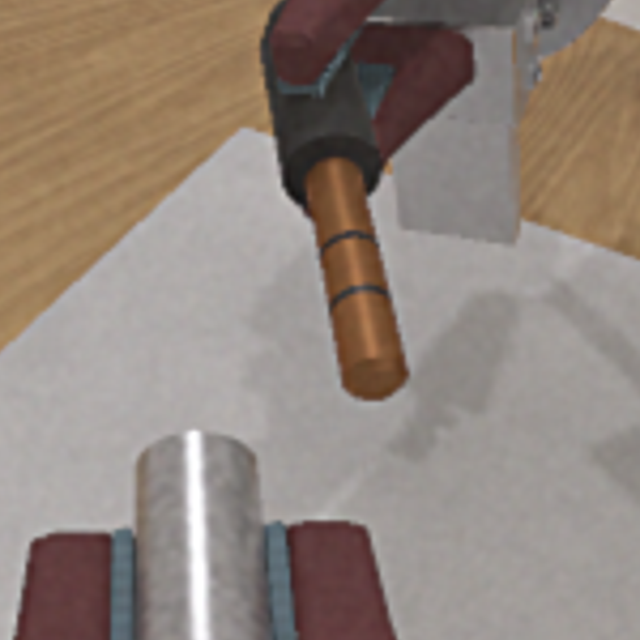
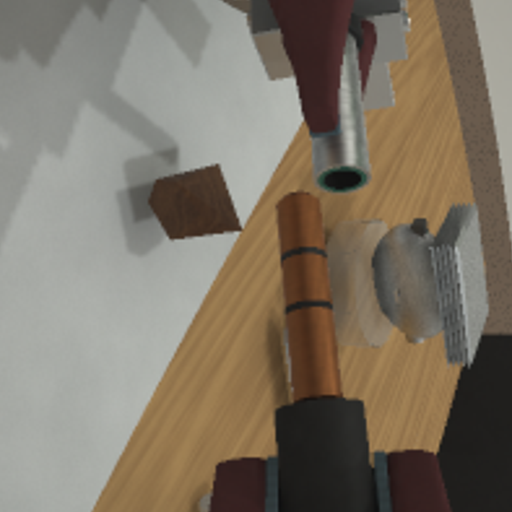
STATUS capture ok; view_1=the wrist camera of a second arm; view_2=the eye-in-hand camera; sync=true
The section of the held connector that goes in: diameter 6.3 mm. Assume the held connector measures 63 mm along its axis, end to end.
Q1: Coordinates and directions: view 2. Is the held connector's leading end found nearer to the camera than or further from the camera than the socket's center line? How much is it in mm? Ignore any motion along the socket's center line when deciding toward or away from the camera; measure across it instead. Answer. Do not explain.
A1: 15.9 mm nearer

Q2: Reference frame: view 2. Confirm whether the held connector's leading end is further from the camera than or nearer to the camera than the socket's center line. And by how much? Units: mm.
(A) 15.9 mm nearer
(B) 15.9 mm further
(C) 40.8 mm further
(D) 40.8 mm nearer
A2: A

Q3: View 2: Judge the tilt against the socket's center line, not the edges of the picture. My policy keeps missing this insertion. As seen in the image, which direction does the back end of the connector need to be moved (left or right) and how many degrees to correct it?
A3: Left, 3 degrees

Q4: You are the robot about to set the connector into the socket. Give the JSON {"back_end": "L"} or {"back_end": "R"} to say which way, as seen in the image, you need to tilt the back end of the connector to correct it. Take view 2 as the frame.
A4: {"back_end": "L"}

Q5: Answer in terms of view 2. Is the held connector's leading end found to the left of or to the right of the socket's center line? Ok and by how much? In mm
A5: 7.2 mm left

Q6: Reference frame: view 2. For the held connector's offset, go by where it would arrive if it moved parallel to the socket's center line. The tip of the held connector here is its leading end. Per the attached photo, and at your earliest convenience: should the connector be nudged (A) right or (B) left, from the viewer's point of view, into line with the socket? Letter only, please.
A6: A
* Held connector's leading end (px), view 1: [376, 386]
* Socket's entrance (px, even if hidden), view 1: [196, 470]
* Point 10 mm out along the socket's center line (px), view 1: [192, 378]
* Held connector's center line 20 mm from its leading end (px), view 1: [345, 236]
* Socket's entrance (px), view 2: [342, 179]
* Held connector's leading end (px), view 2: [297, 199]
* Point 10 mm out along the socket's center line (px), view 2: [346, 231]
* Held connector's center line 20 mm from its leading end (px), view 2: [311, 333]
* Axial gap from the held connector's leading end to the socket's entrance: 12.0 mm
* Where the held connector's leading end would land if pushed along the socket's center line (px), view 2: [294, 130]
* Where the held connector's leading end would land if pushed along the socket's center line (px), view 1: [397, 492]
